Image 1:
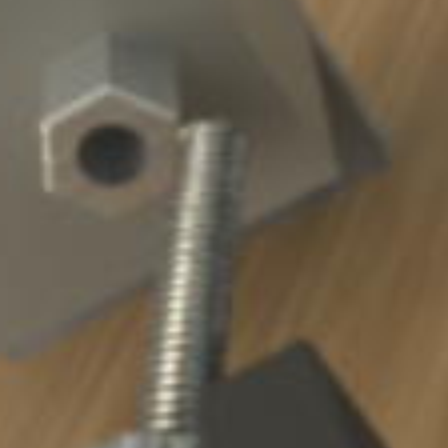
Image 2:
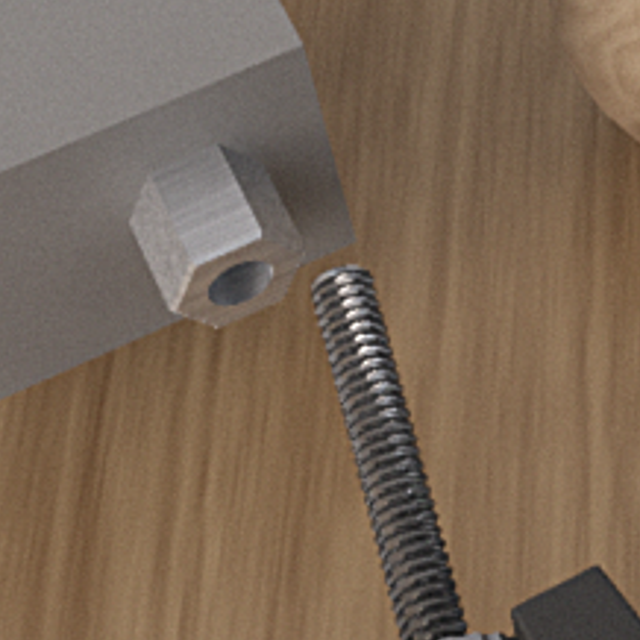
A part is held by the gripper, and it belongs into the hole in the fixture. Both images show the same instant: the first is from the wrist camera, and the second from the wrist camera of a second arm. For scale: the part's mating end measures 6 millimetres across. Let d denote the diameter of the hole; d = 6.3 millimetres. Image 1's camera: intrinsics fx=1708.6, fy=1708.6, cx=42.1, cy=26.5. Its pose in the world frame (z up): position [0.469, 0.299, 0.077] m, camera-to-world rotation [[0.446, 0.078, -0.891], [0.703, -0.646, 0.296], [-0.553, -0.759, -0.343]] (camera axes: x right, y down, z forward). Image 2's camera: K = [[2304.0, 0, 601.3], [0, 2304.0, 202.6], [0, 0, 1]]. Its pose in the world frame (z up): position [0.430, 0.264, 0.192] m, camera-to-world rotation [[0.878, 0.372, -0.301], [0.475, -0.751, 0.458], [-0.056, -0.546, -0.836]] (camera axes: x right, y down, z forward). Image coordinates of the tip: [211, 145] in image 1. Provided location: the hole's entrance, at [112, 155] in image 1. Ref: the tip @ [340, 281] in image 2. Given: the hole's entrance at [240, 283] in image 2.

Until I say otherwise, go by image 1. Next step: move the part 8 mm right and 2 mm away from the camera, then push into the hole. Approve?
No. That move goes the wrong way. Tilt the part's rear end 7° right and 8° towards the camera, pivoting on its tip. Move the part 8 mm left and 2 mm away from the camera. Then push it straight in.
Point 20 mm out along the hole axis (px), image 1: [111, 289]
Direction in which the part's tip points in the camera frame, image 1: [0.16, -0.56, 0.81]
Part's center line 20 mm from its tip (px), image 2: [392, 474]
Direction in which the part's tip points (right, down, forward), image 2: [-0.28, -0.83, 0.49]
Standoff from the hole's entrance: 3 mm
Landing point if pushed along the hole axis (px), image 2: [329, 258]
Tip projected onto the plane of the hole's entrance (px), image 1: [210, 129]
